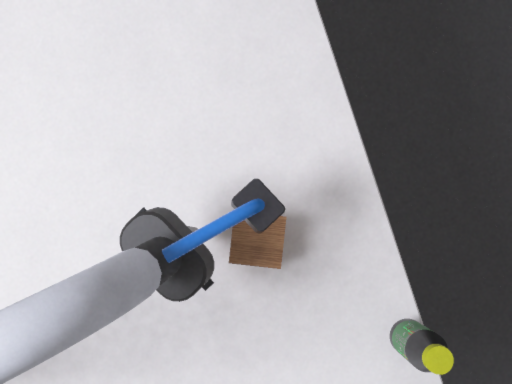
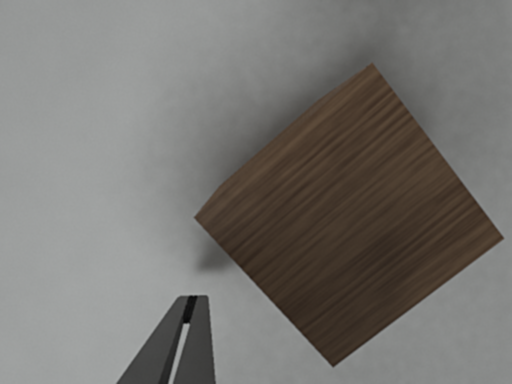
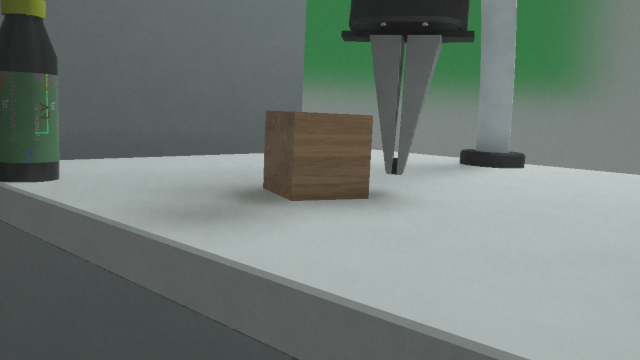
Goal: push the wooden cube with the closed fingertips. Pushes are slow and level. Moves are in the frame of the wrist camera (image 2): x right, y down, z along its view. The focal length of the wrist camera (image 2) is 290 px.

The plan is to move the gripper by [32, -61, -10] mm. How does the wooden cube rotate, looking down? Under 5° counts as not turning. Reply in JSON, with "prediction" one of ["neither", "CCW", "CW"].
{"prediction": "CW"}

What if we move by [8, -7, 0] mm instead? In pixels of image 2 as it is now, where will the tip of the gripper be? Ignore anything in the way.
[211, 283]
